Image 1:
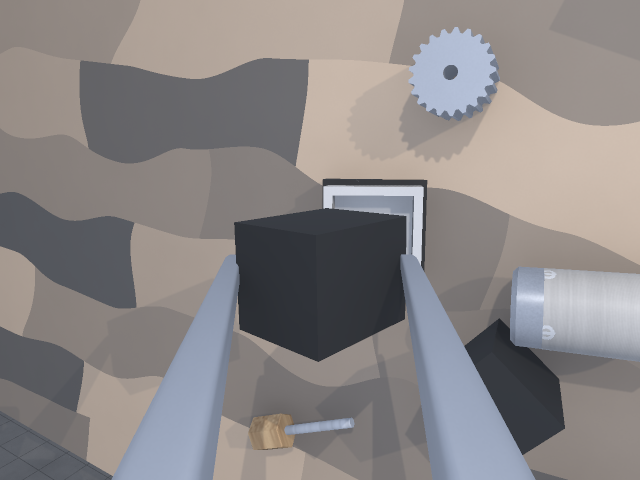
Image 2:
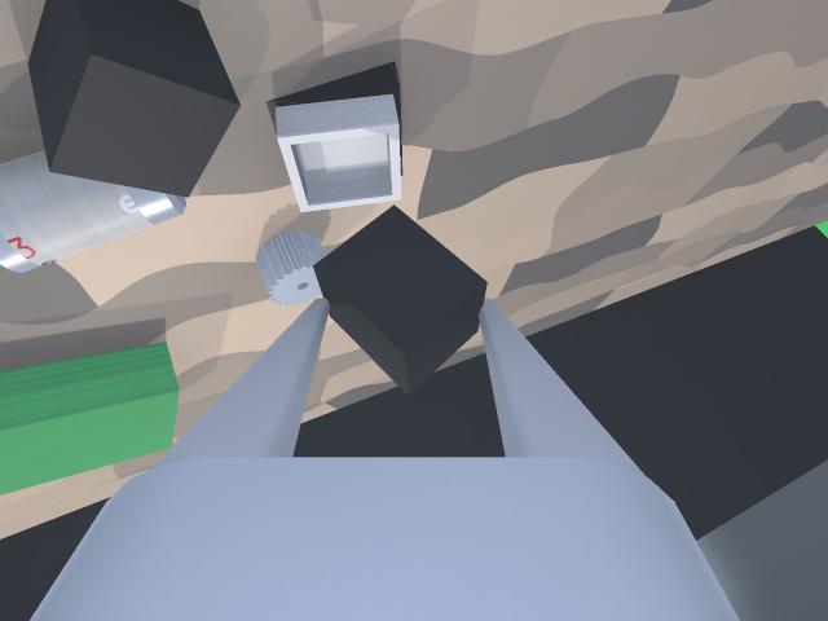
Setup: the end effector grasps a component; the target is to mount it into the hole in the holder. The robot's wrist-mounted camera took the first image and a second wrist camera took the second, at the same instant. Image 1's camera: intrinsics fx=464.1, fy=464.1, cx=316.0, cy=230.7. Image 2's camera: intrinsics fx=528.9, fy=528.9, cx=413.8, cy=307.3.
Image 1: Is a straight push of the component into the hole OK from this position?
No. Tilt the component's tail end 35° to the right and 2° toward the top of the picture, pivoting on its leading end. Shift the component 1.3 mm to the right and 2.3 mm toward the top of the picture. Then push it straight in.
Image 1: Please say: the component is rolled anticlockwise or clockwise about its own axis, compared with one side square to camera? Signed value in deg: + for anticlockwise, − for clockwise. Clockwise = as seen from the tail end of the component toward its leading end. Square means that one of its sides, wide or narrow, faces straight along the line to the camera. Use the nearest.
-22
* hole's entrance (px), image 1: [372, 235]
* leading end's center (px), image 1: [363, 260]
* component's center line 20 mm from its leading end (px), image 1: [325, 272]
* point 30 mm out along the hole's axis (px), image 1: [369, 247]
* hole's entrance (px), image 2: [345, 172]
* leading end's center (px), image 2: [360, 263]
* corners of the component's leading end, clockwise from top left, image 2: [312, 265], [394, 204], [398, 261], [330, 316]
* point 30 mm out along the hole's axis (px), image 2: [353, 235]
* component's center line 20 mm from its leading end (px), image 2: [398, 299]
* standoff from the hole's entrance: 44.0 mm
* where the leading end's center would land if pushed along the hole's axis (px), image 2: [348, 167]
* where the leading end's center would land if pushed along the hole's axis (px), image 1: [369, 240]
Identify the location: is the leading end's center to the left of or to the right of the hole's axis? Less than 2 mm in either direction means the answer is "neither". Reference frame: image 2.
neither
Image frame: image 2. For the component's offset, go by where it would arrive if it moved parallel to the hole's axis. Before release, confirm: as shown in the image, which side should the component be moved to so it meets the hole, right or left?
Left
